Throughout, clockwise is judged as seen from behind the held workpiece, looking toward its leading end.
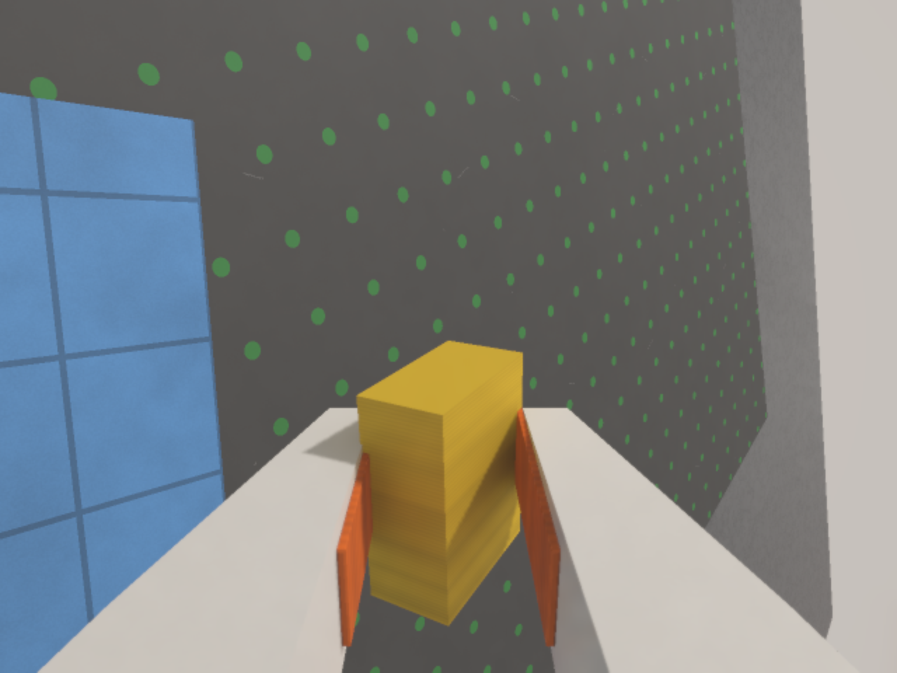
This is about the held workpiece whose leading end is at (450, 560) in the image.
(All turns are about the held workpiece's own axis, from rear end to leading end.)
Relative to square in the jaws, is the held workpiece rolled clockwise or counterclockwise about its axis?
Clockwise
